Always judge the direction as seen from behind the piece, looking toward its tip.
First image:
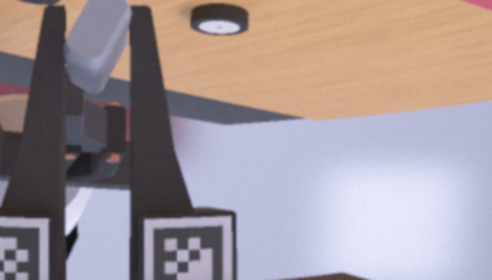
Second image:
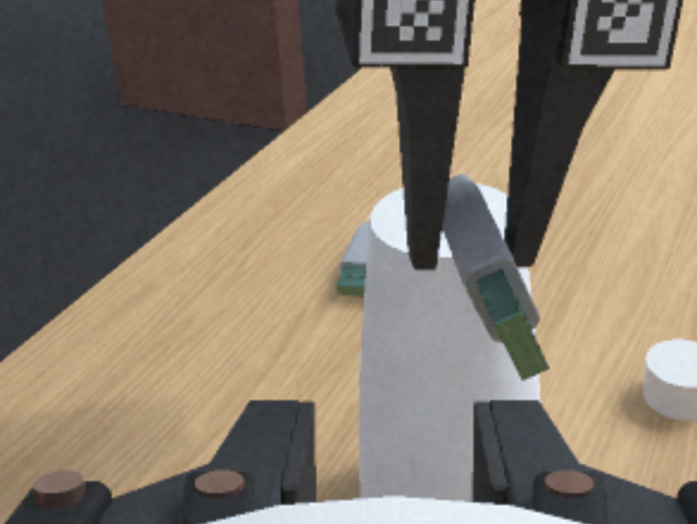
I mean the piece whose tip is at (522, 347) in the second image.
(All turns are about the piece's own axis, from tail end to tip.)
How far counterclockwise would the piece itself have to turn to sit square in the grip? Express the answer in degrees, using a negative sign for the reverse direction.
28

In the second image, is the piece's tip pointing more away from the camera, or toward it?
Toward

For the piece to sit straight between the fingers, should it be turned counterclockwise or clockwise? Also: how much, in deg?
Counterclockwise, 28°

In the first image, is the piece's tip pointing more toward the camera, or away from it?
Away
